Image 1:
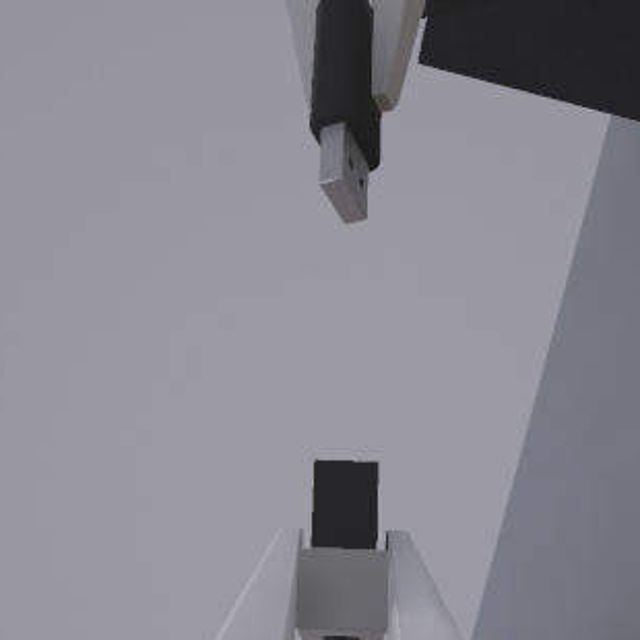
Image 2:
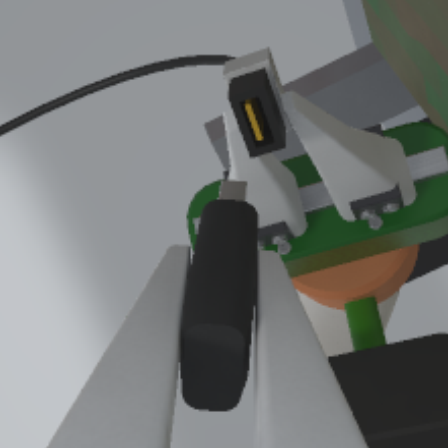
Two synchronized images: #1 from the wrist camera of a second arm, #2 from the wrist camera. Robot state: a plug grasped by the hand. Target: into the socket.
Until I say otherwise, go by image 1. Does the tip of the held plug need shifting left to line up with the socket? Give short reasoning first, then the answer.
Tip at (343, 202), socket at (346, 478)
Gap along the axis ≈ 52.4 mm
Pushed straight in, it lands at (333, 487)
Its miss has a component of 12.0 px left
Scale that way ≈ 6.47 px/mm
Offset = 12.0 / 6.47 = 1.9 mm
Answer: No

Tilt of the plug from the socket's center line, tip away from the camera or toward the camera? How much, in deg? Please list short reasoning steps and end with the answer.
Tip at (343, 202)
30 mm back along its center line: (348, 69)
If it were straight, that would be at (348, 64)
The difference has a component of 4.9 px away from the camera
At about 4.22 px/mm, that's 4.9 / 4.22 = 1.2 mm
Its rear end leans asin(1.2 / 30) = 2° that way, so its tip points toward the camera
Answer: Toward, 2°

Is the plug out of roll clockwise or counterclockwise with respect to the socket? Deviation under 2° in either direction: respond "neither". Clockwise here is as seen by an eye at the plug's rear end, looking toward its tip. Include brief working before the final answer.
Across its tip, its midline runs from (331, 205) to (355, 199)
Matched to the socket, that would run from (330, 202) to (356, 203)
So it's rolled about 23° clockwise
Answer: Clockwise

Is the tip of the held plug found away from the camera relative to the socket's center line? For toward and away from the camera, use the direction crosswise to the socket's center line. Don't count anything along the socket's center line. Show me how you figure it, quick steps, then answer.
Image 1: tip at (343, 202), socket at (346, 478)
Image 2: tip at (232, 211), socket at (257, 122)
Let g be the gap along the axis, d the offset away from image 1's camera, and s the offset to the right in image 1
s ≈ -1.9 mm
In image 1 it looks 48.4 mm out along the axis: 0.95 g - 0.3 d = 48.4
In image 2 it looks 15.7 mm out along the axis: 0.37 g - 0.86 d - 0.34 s = 15.7
Solving: g = 52.6 mm, d = 5.1 mm
Answer: Yes

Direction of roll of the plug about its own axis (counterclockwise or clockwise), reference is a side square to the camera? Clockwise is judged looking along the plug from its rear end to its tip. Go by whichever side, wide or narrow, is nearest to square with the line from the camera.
Clockwise
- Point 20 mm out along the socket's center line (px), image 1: (349, 357)
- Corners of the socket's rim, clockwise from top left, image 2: (238, 102), (258, 96), (275, 142), (256, 148)
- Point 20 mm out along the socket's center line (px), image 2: (255, 157)
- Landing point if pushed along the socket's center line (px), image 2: (242, 105)

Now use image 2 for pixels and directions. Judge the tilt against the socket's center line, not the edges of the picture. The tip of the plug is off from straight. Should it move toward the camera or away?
toward

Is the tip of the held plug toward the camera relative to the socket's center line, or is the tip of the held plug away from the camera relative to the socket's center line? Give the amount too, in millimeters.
Toward, 4.2 mm

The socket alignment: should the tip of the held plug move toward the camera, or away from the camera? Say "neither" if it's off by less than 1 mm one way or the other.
Away
